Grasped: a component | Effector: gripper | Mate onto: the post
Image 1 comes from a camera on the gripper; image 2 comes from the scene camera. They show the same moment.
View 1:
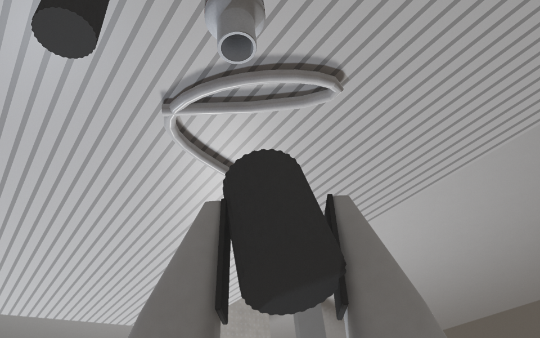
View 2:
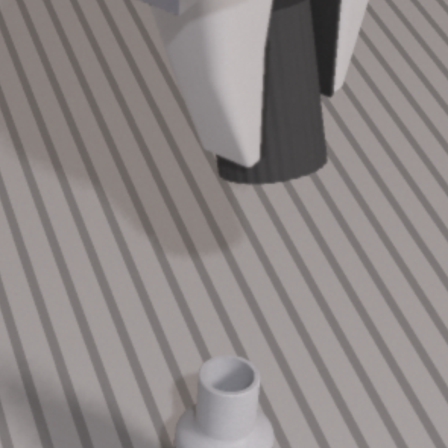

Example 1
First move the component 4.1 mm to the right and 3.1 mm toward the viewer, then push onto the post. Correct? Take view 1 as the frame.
Not yet. That move goes the wrong way. Tilt the component's tail end 7° to the left and 19° away from the viewer, pivoting on its leading end. Move the component 4.1 mm to the left and 3.1 mm toward the viewer. Then push it straight on.
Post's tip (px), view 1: [237, 48]
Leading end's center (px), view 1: [263, 183]
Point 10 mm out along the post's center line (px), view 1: [238, 69]
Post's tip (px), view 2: [229, 374]
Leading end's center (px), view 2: [272, 166]
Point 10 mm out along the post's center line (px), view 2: [232, 337]
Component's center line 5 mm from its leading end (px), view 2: [269, 140]
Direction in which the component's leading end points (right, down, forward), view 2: [0.14, 0.91, 0.38]
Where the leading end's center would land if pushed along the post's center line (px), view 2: [253, 370]
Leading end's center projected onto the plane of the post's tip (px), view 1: [250, 55]
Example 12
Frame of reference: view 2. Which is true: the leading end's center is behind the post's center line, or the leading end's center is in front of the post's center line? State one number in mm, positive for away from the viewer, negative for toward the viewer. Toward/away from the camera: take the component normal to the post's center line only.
+1.8
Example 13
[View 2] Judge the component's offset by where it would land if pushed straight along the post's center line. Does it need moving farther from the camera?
No.
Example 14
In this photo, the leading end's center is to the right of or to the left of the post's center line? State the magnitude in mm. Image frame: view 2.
Right, 4.8 mm
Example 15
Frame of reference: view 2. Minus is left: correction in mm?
-4.8 mm
